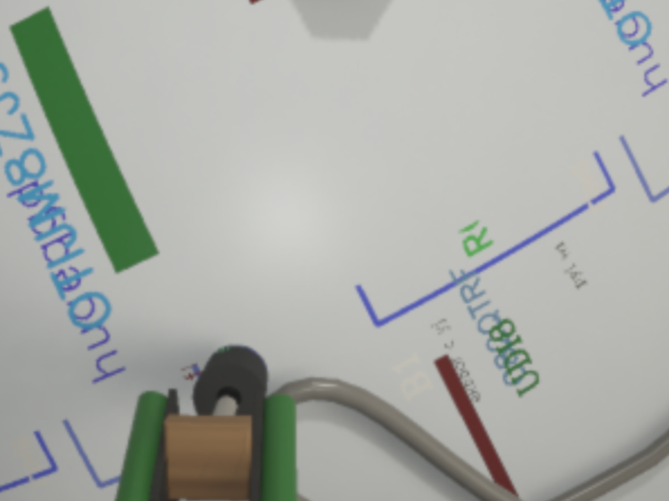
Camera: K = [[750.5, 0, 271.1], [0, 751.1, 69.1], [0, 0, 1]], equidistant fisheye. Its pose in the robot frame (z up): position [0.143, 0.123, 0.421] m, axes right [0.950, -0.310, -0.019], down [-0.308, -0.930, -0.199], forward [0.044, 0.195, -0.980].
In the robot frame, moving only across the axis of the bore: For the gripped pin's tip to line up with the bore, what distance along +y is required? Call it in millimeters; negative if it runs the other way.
+1
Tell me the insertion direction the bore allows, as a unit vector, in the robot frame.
[0.00, 0.00, -1.00]
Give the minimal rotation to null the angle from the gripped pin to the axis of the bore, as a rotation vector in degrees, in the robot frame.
[0, 0, 0]
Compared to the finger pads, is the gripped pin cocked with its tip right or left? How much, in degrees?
0 degrees
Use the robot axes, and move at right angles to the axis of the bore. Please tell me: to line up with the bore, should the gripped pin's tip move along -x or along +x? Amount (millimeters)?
0 mm
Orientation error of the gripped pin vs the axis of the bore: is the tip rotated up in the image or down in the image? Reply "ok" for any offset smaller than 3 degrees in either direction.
ok
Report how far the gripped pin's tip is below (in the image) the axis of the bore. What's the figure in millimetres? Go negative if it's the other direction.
+1
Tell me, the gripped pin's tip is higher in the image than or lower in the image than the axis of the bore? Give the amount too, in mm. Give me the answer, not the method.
1 mm lower
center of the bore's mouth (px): (228, 398)
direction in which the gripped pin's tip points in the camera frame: [0.02, 0.20, 0.98]
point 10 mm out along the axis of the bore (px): (225, 408)
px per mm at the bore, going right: 4.4
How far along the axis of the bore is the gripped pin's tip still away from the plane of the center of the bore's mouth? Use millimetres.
Can't tell exactly from nearly end-on: roughly 0 to 12 mm. A look from the side would help.
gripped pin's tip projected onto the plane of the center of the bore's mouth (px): (228, 400)
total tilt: 0 degrees
